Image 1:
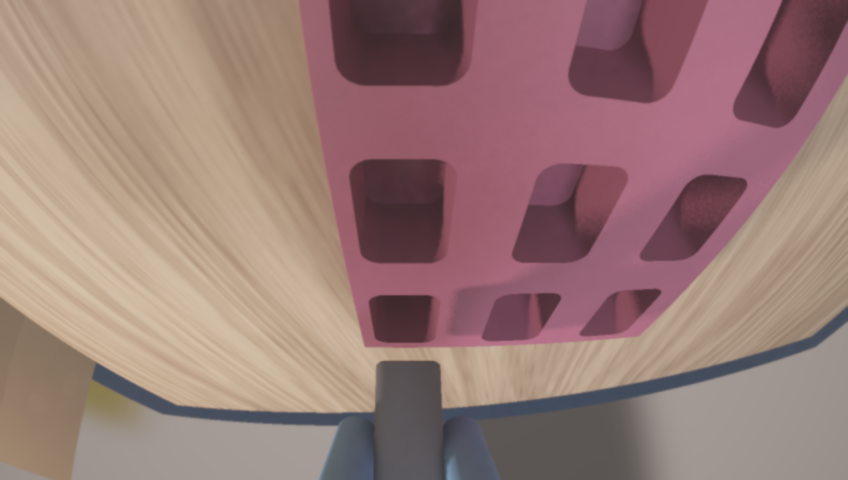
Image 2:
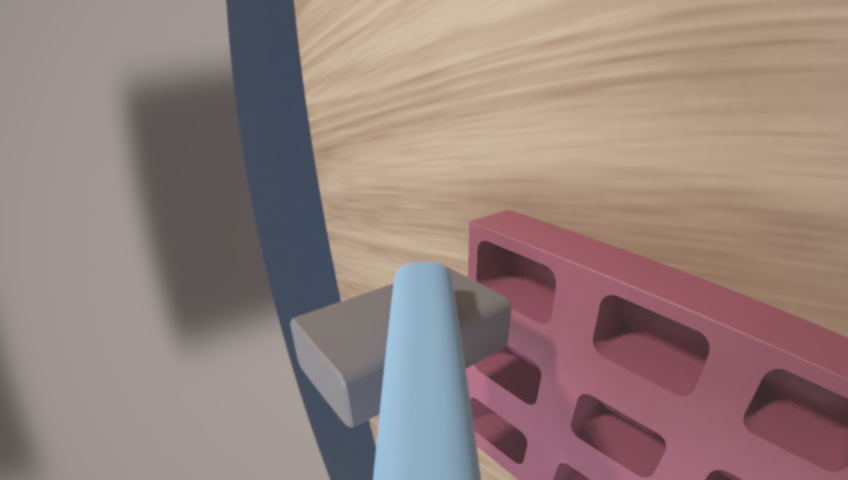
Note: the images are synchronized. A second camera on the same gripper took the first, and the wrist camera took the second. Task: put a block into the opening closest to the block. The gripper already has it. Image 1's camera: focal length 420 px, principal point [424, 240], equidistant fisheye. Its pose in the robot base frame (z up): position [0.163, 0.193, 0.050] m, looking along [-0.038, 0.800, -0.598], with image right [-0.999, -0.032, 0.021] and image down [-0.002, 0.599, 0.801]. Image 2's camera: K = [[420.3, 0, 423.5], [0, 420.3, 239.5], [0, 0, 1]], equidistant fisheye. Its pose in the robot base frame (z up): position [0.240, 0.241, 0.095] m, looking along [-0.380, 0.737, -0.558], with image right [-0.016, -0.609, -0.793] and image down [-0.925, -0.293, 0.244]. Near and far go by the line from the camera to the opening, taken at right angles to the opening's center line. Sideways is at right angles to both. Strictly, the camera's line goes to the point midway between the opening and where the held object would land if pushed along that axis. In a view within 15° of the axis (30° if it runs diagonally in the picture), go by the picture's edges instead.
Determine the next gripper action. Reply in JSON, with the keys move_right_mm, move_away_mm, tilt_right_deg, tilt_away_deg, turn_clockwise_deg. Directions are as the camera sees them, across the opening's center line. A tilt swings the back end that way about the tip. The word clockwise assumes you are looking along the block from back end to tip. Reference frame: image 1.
{"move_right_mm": -1.1, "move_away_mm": 1.2, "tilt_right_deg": 0, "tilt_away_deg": 0, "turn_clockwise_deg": 0}
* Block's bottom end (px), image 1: [408, 377]
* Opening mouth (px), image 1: [404, 321]
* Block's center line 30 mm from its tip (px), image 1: [409, 464]
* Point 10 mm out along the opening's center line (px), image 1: [404, 346]
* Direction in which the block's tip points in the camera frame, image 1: [-0.02, -0.80, 0.60]
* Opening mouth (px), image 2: [512, 281]
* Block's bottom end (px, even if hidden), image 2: [473, 304]
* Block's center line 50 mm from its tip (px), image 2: [349, 358]
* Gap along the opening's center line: 22 mm
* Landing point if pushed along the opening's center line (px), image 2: [514, 284]
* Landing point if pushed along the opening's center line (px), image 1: [408, 320]
